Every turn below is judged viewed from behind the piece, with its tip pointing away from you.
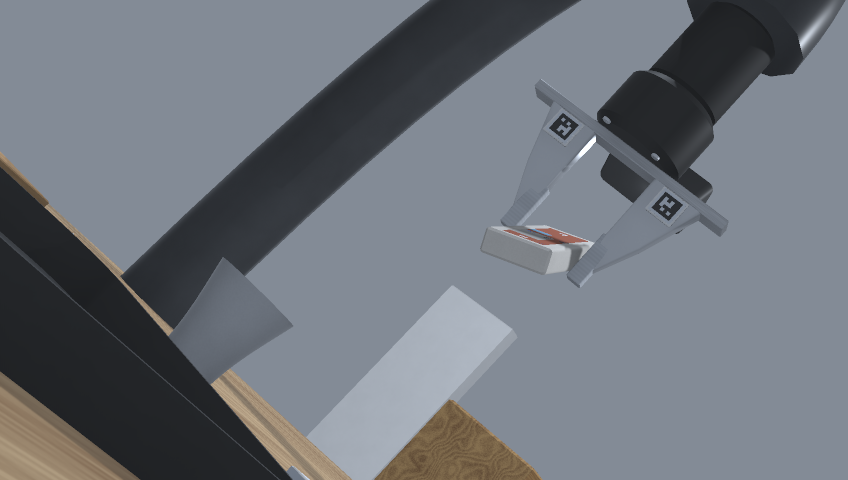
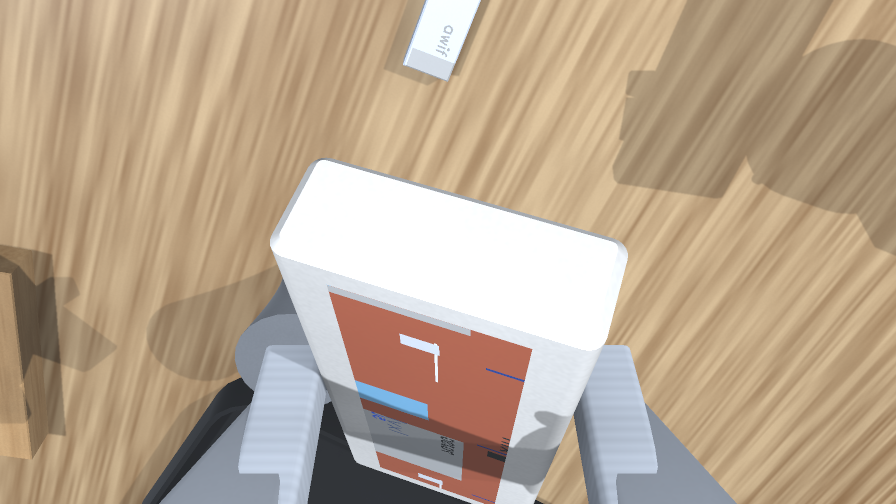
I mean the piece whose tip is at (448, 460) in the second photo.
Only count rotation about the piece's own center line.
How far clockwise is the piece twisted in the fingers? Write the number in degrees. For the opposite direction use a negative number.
19
